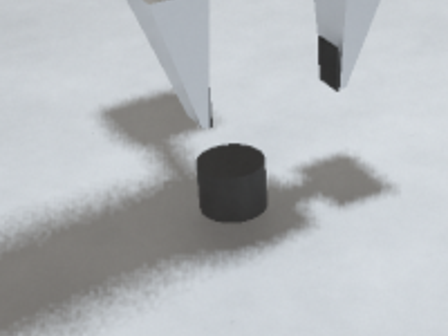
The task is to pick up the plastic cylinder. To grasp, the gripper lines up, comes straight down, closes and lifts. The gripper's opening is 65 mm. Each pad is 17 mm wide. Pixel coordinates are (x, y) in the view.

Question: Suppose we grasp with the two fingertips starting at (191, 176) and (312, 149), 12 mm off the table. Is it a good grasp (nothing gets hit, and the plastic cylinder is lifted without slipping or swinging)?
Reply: No
